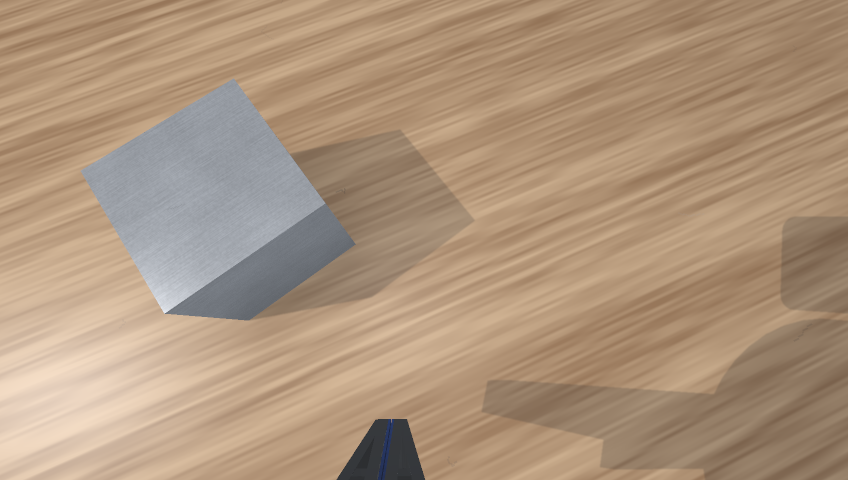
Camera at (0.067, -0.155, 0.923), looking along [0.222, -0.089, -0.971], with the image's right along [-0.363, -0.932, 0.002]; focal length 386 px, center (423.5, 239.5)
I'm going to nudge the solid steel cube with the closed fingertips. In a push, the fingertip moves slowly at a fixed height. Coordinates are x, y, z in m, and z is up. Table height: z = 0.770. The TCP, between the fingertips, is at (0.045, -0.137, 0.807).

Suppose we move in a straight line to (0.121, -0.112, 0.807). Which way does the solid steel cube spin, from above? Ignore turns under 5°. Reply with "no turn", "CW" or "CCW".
no turn
